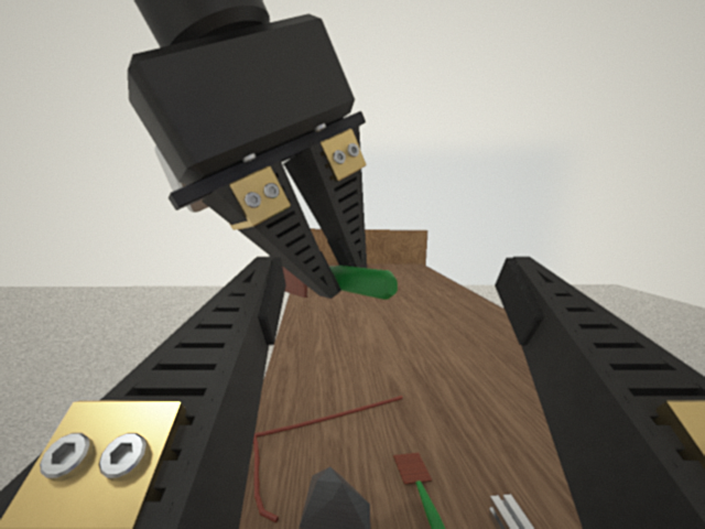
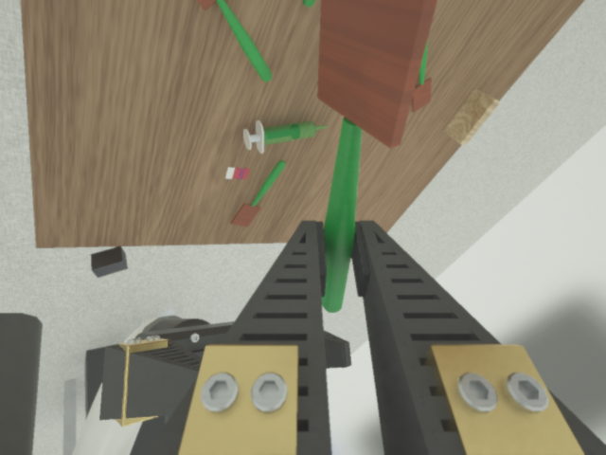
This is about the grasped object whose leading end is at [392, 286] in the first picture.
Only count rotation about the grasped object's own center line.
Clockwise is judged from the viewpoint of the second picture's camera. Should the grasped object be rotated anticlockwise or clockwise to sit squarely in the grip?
Clockwise

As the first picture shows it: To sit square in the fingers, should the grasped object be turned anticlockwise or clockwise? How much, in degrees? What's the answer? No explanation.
Anticlockwise, 27 degrees

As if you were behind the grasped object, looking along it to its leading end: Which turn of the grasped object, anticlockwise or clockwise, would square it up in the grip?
Clockwise
